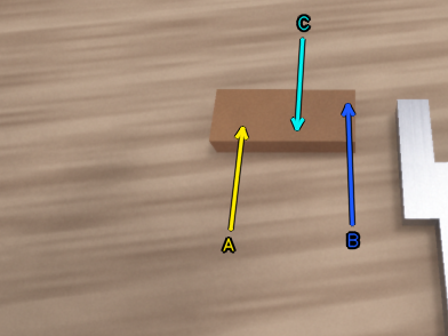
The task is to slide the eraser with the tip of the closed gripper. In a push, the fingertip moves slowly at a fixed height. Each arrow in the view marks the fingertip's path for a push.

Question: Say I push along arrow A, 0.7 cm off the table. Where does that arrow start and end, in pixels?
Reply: From (230, 229) to (242, 128)

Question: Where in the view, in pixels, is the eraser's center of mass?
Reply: (286, 121)

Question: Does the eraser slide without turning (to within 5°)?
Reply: No
